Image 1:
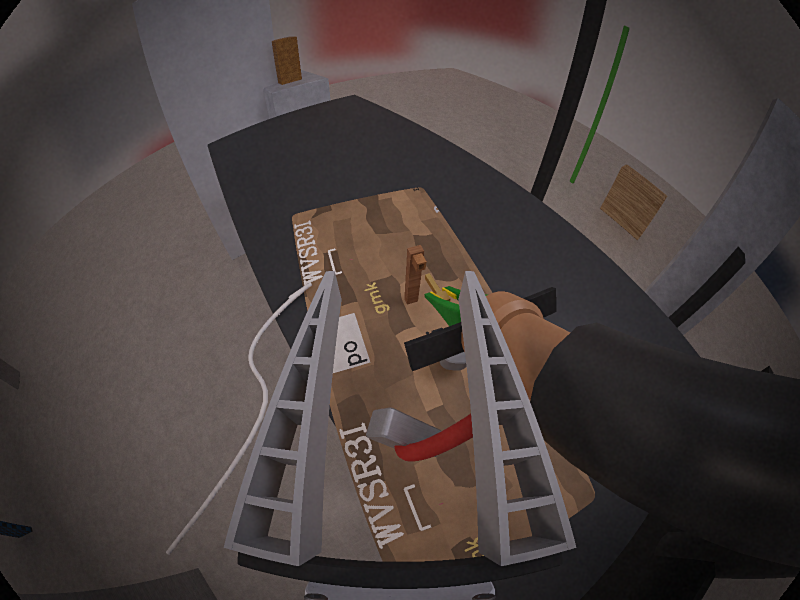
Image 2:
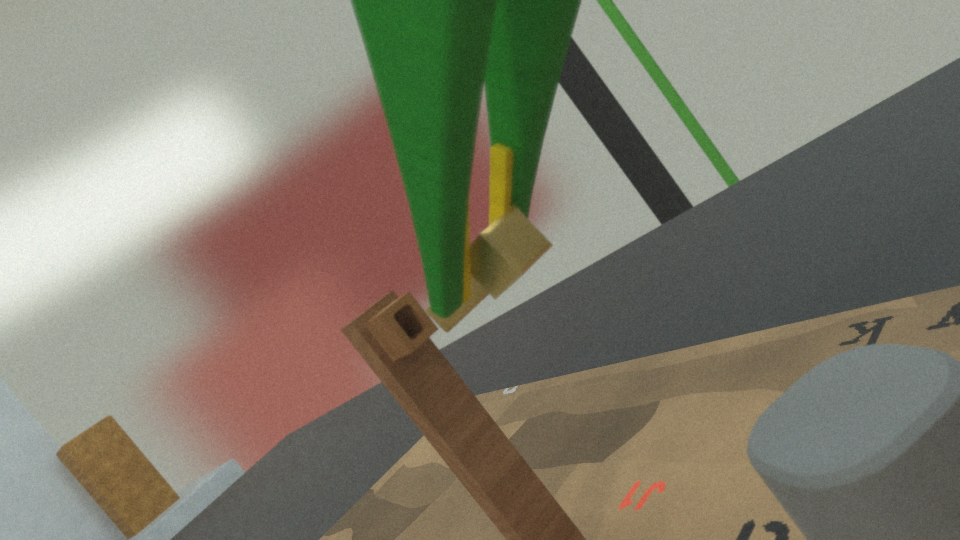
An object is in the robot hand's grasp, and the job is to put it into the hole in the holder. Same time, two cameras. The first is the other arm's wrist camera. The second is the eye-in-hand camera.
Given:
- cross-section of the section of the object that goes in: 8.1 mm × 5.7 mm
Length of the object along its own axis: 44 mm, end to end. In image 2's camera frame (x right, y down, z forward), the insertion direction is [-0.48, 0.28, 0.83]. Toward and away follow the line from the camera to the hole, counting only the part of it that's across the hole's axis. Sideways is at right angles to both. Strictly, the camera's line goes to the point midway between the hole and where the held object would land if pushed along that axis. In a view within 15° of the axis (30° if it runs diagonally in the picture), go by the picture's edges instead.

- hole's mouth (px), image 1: (421, 266)
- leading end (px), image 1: (427, 276)
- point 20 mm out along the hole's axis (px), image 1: (428, 280)
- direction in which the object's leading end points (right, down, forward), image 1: [-0.35, -0.69, 0.64]
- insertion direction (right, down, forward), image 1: [-0.34, -0.78, 0.52]
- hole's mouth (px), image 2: (410, 321)
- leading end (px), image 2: (442, 315)
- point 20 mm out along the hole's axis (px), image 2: (442, 304)
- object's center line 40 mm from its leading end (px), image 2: (510, 247)
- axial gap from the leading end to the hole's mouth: 12.4 mm
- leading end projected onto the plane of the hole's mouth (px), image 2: (423, 325)
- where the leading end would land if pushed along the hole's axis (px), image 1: (423, 268)

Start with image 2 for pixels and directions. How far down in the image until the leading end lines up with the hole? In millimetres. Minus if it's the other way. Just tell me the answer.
-2.6

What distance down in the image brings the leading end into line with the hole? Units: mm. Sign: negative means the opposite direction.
-2.6

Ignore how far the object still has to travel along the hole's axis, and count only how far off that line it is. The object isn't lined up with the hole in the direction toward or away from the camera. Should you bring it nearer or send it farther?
Nearer

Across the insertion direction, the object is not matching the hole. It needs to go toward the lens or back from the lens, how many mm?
Toward the lens, 2.8 mm.

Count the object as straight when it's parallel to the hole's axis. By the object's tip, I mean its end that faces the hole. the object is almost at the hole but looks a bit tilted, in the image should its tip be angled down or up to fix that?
its tip should be angled up.

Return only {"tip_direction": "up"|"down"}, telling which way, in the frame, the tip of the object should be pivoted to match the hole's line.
{"tip_direction": "up"}

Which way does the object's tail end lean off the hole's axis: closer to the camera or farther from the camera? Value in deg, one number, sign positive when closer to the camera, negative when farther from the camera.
1
